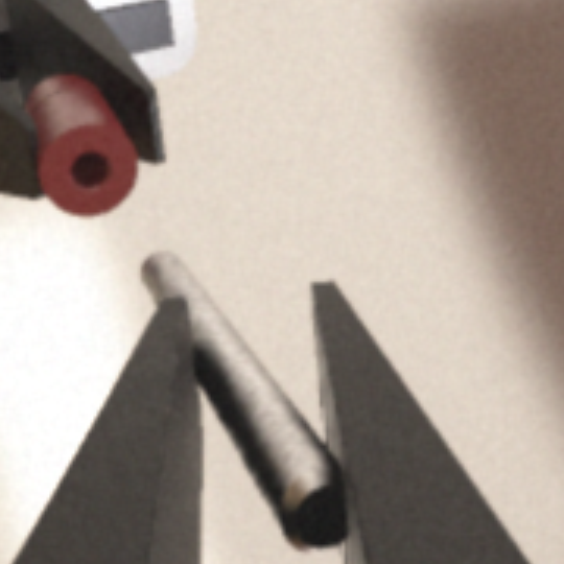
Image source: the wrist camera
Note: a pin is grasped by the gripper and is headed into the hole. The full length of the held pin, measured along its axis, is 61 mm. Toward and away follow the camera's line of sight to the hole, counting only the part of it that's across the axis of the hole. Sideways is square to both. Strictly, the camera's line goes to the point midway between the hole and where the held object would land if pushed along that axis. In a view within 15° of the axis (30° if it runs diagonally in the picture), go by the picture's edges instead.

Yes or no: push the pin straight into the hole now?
No. Tilt the pin's tail end 9° further from the camera, pivoting on its tip. Move the pin 3.1 mm to the left. Then push it straight in.
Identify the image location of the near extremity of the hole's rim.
[82, 154]
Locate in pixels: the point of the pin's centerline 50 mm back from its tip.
[274, 440]
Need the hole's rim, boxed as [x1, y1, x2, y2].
[70, 152, 109, 189]
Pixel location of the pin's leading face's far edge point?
[168, 285]
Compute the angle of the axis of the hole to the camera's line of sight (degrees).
20°
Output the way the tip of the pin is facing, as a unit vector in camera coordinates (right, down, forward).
[-0.28, -0.03, 0.96]
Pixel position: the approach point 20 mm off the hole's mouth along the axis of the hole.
[107, 211]
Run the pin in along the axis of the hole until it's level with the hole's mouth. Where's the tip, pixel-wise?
[107, 164]
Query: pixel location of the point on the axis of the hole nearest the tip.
[138, 281]
